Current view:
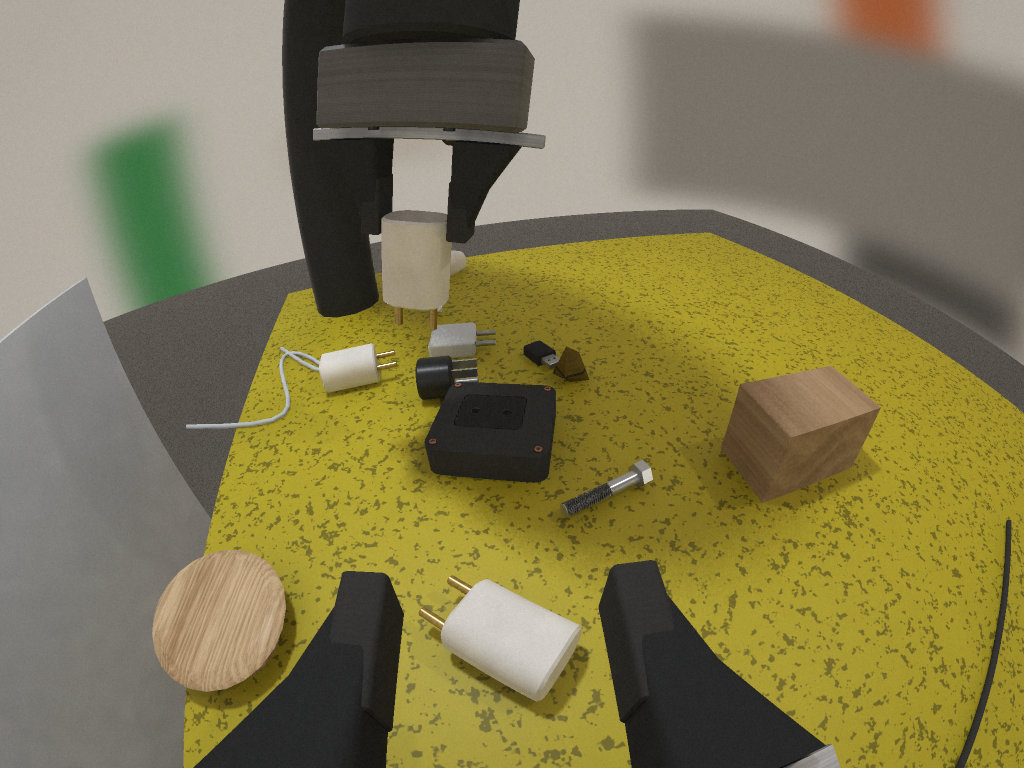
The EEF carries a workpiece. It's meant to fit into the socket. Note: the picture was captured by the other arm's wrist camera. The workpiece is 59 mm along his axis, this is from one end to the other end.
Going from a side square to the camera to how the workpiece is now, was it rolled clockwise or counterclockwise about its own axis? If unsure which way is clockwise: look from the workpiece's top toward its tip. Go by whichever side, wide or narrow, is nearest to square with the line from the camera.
Clockwise

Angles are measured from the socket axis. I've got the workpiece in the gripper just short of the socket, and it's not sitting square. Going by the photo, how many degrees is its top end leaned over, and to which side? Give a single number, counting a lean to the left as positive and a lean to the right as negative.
-9°
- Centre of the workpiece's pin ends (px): (415, 326)
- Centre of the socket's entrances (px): (491, 411)
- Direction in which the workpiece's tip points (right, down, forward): [-0.10, 0.82, 0.57]
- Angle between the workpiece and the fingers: 0 deg
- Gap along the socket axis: 59 mm
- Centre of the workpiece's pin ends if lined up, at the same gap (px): (482, 320)
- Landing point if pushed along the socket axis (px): (432, 415)
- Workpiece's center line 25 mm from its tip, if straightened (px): (408, 282)
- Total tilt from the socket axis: 9 deg
